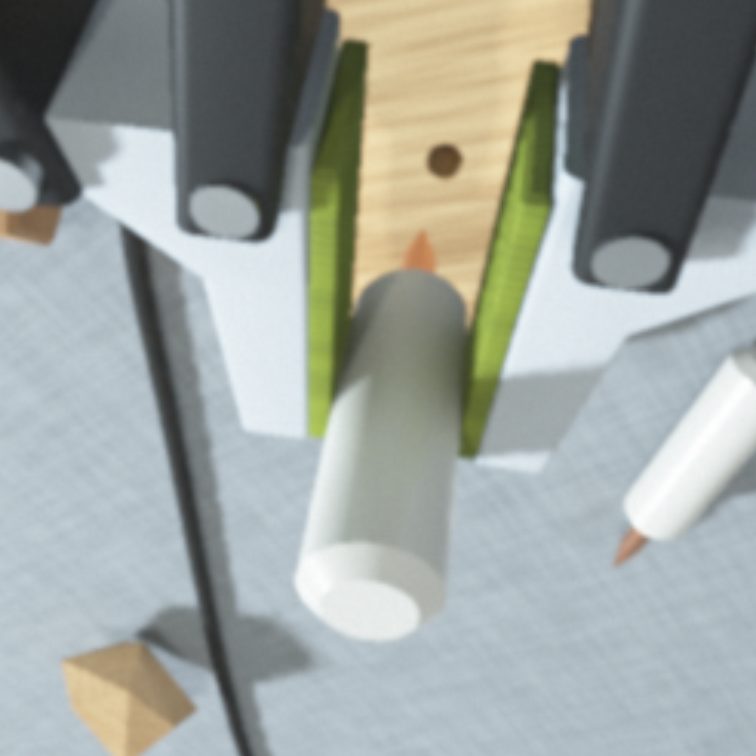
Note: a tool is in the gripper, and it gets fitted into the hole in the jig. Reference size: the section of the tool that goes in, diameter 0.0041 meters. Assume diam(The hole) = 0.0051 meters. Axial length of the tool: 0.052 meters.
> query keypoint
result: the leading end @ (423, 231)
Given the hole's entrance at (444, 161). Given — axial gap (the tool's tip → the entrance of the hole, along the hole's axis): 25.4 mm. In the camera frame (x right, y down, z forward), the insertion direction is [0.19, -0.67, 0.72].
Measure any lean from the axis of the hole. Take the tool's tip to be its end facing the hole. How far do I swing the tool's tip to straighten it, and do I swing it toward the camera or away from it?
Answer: 4°, away from the camera
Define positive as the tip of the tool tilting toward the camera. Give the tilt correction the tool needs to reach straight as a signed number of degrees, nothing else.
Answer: -4
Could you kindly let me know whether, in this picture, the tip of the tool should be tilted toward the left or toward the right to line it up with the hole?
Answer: The tip should be tilted toward the right.
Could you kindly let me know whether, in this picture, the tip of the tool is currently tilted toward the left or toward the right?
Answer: The tip is tilted toward the left.
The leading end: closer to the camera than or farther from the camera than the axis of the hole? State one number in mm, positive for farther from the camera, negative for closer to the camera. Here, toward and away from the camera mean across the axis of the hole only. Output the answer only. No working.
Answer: -3.4
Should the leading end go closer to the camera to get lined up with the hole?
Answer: No
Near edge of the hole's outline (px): (448, 143)
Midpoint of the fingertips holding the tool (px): (400, 388)
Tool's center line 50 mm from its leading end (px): (371, 587)
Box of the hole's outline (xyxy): [425, 143, 463, 179]
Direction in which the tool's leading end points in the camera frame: [0.16, -0.72, 0.67]
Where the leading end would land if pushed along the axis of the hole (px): (442, 136)
